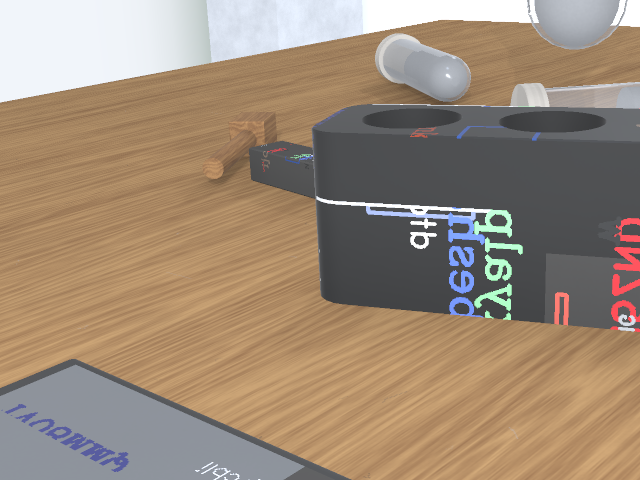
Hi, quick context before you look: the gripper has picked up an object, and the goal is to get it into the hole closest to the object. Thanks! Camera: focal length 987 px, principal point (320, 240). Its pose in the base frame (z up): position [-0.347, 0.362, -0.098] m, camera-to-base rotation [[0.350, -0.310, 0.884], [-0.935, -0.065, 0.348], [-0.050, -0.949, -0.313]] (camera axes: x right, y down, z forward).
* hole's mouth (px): (551, 121)
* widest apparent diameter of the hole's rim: 108 px
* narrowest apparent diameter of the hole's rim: 22 px
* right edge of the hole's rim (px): (606, 121)
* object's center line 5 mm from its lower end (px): (575, 30)
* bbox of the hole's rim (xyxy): [498, 111, 606, 132]
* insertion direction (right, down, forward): [0.05, 0.95, 0.31]
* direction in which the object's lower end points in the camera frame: [0.03, 0.95, 0.30]
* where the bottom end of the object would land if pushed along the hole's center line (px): (572, 118)
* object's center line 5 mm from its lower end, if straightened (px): (575, 30)
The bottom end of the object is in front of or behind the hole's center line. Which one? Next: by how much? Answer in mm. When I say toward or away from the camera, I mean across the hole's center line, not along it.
behind, 3.7 mm
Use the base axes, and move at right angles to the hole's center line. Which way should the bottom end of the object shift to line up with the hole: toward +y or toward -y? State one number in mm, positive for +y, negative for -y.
+5.2
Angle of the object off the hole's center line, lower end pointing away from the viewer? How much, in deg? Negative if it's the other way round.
-1
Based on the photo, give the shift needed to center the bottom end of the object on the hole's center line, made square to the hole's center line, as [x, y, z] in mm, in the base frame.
[-4.4, 5.2, 0.0]
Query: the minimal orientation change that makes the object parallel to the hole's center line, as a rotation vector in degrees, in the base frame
[-1, -1, 0]
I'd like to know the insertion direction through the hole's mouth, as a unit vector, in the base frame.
[0.00, 0.00, -1.00]
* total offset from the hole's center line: 6.8 mm
